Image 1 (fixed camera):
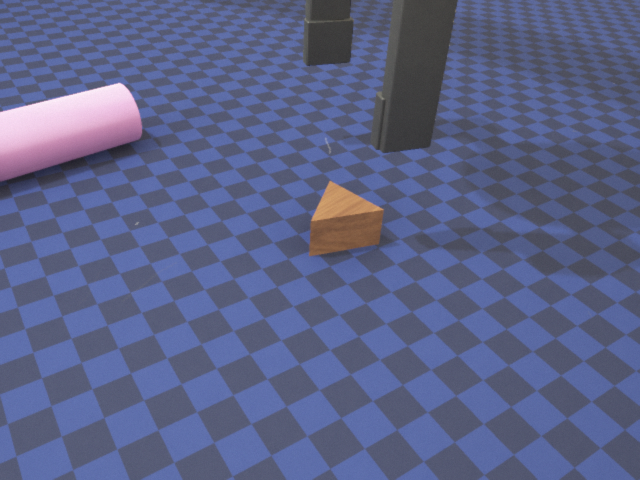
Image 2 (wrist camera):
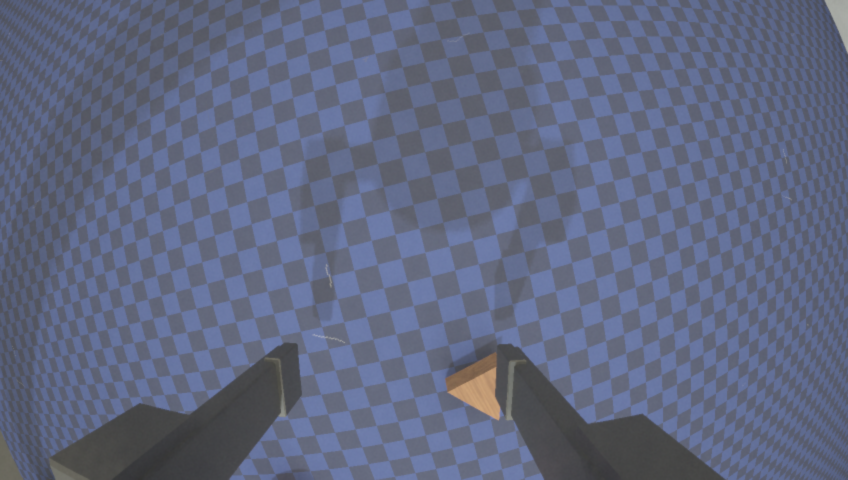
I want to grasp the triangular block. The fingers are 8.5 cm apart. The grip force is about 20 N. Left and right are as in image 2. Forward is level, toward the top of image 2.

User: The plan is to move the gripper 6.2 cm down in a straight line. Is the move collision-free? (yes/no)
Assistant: no
